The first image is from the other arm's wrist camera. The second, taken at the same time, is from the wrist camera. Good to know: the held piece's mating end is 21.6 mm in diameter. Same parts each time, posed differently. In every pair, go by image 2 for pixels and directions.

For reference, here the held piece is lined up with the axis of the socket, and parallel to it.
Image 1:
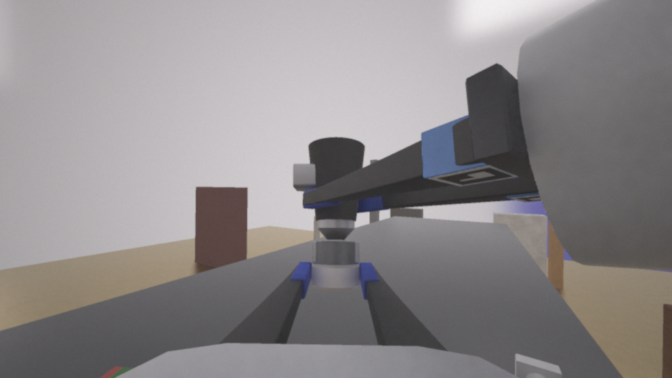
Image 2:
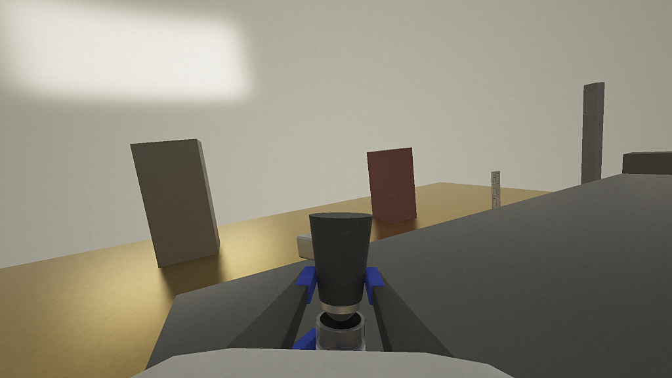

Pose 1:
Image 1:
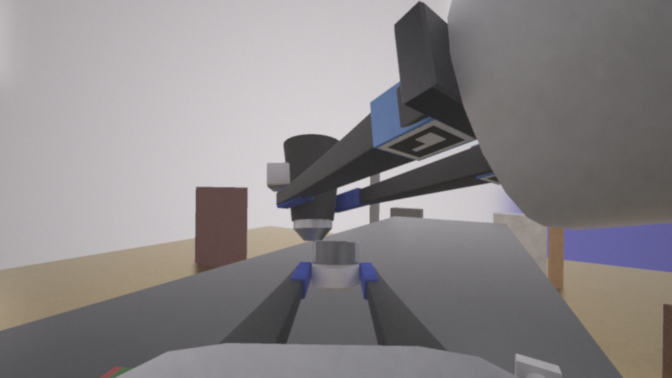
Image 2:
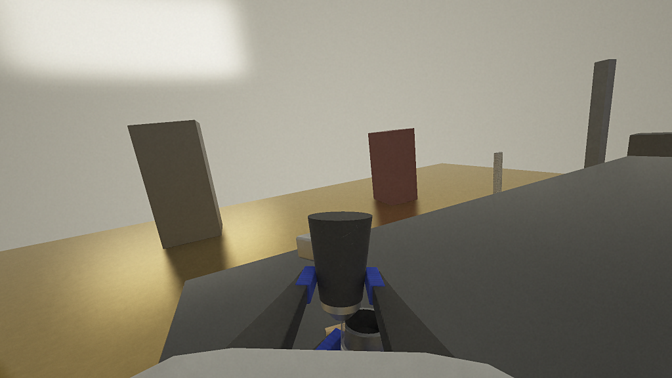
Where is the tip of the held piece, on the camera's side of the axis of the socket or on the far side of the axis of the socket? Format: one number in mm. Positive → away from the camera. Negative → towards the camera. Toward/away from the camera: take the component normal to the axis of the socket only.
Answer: 3
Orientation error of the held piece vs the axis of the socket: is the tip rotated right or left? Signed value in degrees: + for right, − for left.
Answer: 1
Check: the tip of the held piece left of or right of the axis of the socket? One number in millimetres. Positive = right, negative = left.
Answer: -13
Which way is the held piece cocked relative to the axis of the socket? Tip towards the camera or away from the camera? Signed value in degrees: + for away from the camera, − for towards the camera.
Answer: -2
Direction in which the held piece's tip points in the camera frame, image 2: [0.01, 1.00, 0.04]

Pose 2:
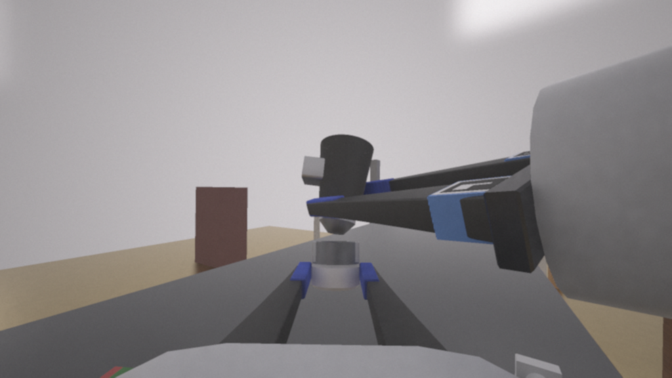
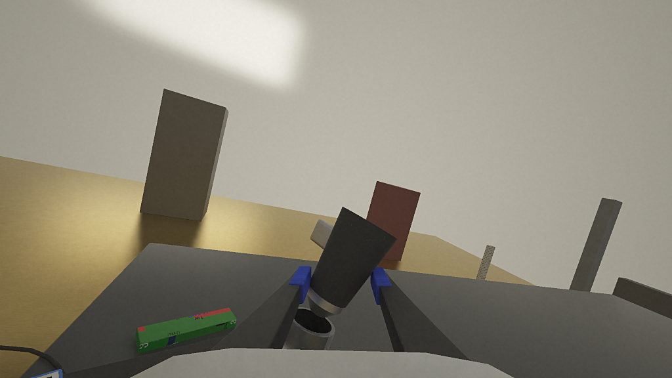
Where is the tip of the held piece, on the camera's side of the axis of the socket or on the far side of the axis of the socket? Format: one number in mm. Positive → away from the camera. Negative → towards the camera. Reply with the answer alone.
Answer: 2
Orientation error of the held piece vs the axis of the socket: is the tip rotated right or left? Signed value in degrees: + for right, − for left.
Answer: -9
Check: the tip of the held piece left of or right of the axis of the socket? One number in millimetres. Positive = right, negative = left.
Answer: 1
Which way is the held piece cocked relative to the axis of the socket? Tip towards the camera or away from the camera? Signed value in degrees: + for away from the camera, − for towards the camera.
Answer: -1
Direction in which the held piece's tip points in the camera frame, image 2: [-0.52, 0.85, -0.08]

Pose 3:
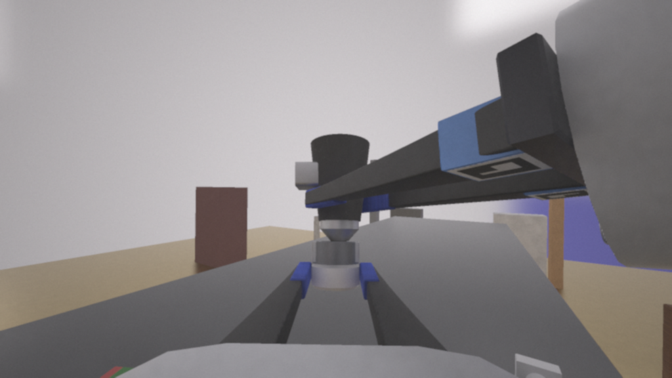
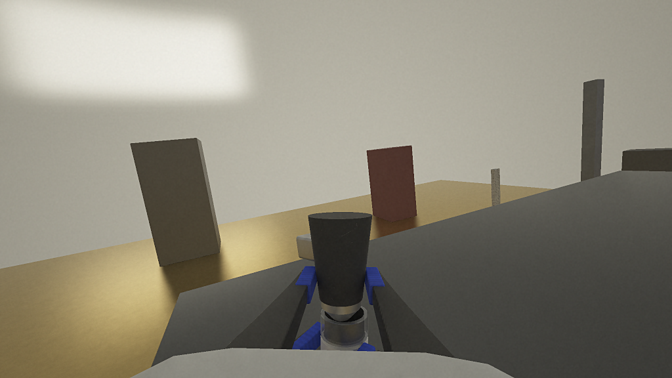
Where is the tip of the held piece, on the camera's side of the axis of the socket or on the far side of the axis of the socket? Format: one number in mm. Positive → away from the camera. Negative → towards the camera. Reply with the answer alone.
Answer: -6
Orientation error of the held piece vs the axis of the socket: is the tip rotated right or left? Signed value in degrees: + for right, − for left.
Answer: 1
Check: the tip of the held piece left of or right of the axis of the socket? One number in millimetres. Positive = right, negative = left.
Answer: -2
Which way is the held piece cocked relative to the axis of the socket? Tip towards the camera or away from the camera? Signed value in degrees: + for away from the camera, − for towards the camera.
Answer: 1
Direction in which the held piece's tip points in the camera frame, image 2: [0.01, 1.00, 0.01]
